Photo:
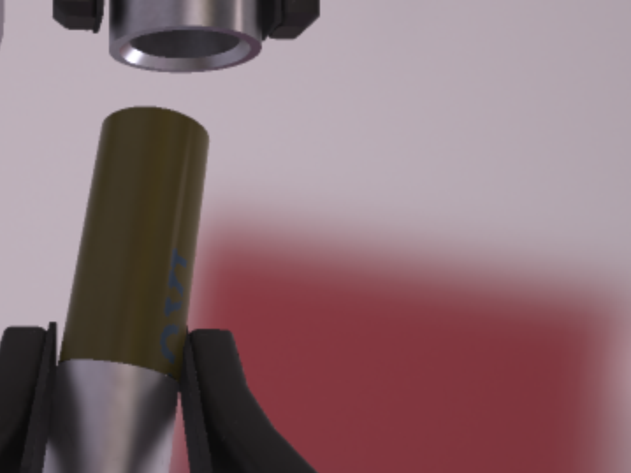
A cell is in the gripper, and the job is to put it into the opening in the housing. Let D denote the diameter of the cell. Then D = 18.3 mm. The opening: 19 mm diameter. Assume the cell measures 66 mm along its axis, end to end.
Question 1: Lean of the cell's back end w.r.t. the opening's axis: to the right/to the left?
left

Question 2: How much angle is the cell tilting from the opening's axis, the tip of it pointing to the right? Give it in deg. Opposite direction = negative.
+7

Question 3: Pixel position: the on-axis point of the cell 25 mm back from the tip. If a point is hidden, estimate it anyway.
[134, 272]

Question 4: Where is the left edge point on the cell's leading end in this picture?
[102, 128]

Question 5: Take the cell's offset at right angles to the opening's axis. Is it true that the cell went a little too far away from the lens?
No

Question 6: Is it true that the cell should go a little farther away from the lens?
Yes

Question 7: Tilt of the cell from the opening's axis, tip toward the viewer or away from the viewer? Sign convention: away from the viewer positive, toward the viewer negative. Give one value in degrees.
+18

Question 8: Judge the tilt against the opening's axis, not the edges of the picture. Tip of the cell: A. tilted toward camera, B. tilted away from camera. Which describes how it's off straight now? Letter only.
B

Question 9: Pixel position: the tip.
[155, 133]

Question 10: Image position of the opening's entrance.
[184, 51]

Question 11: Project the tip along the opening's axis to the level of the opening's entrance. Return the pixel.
[156, 48]

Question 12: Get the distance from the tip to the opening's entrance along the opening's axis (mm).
14.7 mm

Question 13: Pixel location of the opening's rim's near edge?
[185, 33]

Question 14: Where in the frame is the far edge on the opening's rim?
[183, 67]
